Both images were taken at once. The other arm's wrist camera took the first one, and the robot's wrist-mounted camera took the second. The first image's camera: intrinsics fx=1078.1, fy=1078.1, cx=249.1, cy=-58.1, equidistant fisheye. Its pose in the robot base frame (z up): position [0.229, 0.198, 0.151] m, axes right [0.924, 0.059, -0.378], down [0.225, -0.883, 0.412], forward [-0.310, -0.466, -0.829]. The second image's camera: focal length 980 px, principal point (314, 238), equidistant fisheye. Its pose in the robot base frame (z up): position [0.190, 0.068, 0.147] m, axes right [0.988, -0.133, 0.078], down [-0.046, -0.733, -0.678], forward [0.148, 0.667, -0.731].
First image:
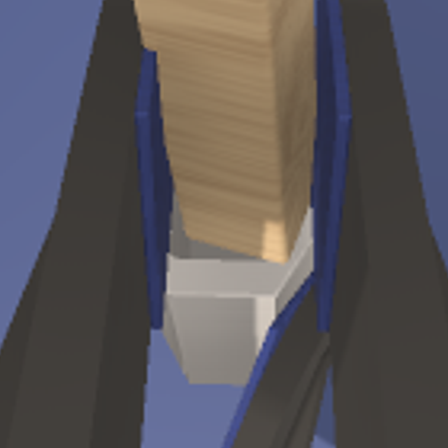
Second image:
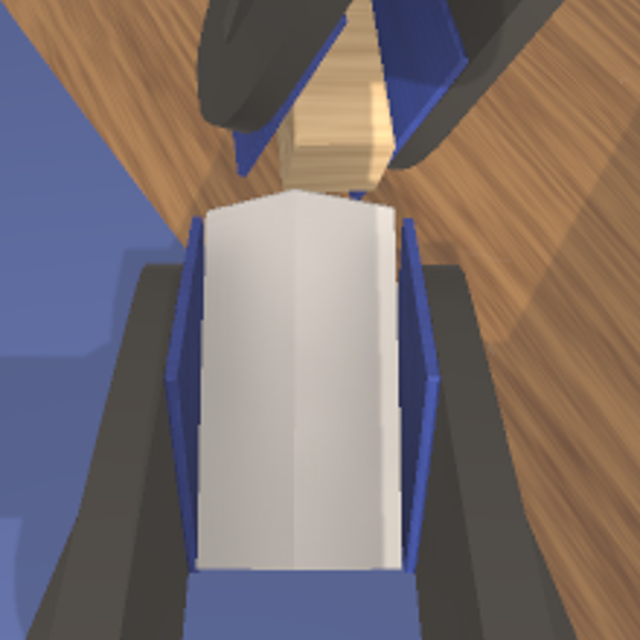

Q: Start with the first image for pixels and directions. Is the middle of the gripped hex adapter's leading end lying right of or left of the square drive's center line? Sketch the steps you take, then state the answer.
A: Leading end at (225, 211), square drive at (252, 205)
Gap along the axis ≈ 5.2 mm
Pushed straight on, it lands at (220, 181)
Its miss has a component of 28.8 px left
Scale that way ≈ 11.31 px/mm
Offset = 28.8 / 11.31 = 2.5 mm
Answer: left
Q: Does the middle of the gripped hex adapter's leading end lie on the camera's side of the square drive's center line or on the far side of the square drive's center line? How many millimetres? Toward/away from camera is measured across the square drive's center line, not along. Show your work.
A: The first image: leading end at (225, 211), square drive at (252, 205)
The second image: leading end at (302, 226), square drive at (337, 169)
Let g be the gap along the axis, d the offset away from the first image's camera, and s the offset to the right in the first image
s ≈ -2.5 mm
In the first image it looks 0.2 mm out along the axis: 0.52 g - 0.86 d - 0.02 s = 0.2
In the second image it looks 4.9 mm out along the axis: 0.89 g + 0.35 d + 0.3 s = 4.9
Solving: g = 5.2 mm, d = 3.0 mm
Answer: far side, 3.0 mm
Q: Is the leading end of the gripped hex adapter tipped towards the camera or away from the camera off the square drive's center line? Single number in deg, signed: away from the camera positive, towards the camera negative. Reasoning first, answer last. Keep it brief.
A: Leading end at (225, 211)
30 mm back along its center line: (233, 313)
If it were straight, that would be at (246, 340)
The difference has a component of 27.8 px away from the camera
At about 7.6 px/mm, that's 27.8 / 7.6 = 3.7 mm
Its tail end leans asin(3.7 / 30) = 7° that way, so its leading end points towards the camera
Answer: -7
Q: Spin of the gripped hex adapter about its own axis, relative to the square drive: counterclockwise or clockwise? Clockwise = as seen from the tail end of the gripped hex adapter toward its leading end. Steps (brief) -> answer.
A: Across its leading end, its midline runs from (127, 207) to (323, 213)
Matched to the square drive, that would run from (134, 182) to (319, 239)
So it's rolled about 17° clockwise
Answer: clockwise
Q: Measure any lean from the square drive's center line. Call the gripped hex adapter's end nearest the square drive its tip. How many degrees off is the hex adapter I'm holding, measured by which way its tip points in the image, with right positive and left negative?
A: 2°
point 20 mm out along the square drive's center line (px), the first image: (264, 304)
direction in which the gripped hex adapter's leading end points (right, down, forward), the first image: [-0.01, -0.62, -0.78]
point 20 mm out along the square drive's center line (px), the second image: (362, 370)
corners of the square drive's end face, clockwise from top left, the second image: (296, 144), (397, 144), (374, 190), (281, 192)
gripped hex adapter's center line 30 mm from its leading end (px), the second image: (302, 550)
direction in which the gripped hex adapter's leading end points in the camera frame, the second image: [0.00, -0.94, 0.33]
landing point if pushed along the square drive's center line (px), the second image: (297, 177)
